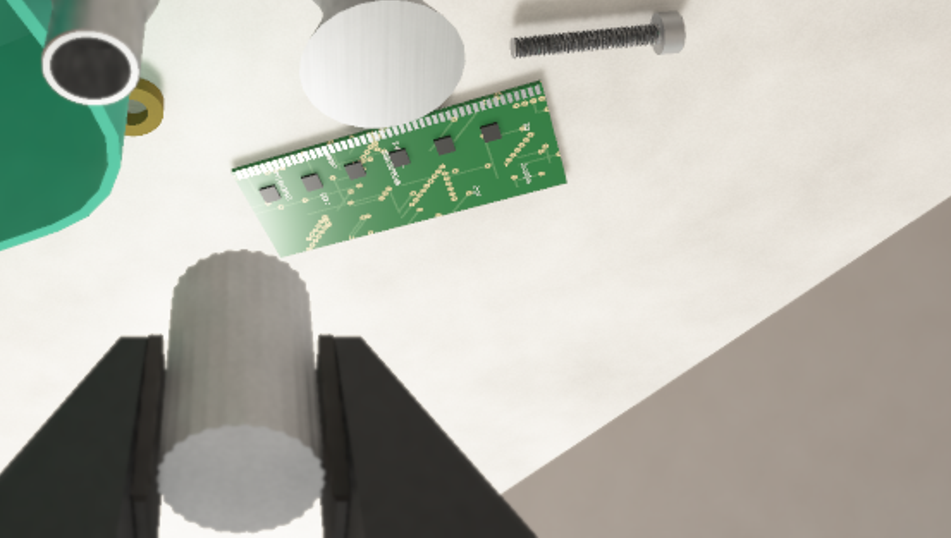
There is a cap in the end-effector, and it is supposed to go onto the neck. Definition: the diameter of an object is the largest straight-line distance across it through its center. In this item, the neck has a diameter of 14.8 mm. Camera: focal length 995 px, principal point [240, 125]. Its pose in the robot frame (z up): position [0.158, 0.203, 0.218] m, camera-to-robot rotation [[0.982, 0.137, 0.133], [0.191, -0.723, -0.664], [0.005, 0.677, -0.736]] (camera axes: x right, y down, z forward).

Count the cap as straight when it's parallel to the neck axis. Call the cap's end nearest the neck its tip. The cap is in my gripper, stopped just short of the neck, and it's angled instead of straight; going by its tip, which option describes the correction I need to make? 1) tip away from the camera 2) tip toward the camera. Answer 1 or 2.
2

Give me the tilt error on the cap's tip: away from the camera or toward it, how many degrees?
Away from the camera, 10°

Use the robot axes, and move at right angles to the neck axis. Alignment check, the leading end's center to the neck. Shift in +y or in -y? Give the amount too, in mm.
16.4 mm +y

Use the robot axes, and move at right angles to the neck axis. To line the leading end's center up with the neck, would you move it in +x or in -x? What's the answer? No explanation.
-x

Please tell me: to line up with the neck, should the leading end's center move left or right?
left

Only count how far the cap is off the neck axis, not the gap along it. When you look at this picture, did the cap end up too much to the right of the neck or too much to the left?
right

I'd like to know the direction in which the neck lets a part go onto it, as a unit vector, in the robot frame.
[0.00, 0.00, -1.00]

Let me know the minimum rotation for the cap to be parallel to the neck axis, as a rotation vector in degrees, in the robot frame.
[10, 2, 0]

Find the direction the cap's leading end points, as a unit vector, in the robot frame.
[0.04, -0.17, -0.98]

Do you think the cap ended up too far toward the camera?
No

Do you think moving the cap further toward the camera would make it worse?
No

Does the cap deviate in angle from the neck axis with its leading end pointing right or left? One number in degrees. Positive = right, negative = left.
1
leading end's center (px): [240, 302]
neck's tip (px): [90, 69]
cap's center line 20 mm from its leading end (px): [240, 411]
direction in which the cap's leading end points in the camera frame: [0.00, -0.54, 0.84]
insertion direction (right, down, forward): [0.00, -0.68, 0.74]
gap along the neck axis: 27.4 mm
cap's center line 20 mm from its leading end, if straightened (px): [241, 427]
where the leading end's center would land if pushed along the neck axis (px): [239, 167]
